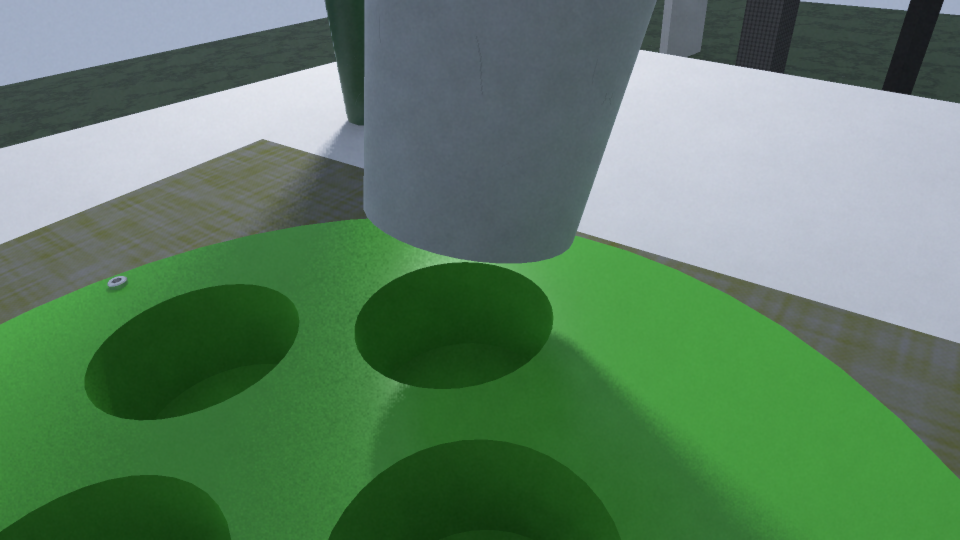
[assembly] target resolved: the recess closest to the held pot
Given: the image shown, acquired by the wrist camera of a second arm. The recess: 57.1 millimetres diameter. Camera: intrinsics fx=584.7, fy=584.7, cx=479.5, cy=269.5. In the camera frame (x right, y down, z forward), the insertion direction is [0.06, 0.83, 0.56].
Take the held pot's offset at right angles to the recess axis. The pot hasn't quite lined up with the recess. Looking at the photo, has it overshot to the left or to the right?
It has overshot to the right.
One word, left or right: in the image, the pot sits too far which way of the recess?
right
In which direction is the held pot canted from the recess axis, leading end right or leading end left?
Left
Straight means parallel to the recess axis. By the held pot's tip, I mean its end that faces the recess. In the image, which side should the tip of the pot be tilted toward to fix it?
Right
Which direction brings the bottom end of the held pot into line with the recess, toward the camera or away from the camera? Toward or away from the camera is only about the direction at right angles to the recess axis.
Away
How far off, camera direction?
1.5 mm too close to the camera.
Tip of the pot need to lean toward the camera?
No
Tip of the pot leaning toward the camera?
Yes
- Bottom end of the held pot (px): [470, 216]
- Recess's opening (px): [453, 316]
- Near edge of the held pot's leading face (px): [480, 262]
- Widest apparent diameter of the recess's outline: 200 px
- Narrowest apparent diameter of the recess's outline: 125 px
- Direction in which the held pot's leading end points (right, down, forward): [-0.17, 0.89, 0.43]
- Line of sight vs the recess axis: 52°
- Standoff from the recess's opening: 33.1 mm
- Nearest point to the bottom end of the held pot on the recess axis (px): [442, 215]
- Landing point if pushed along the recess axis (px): [478, 317]
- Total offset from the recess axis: 7.2 mm
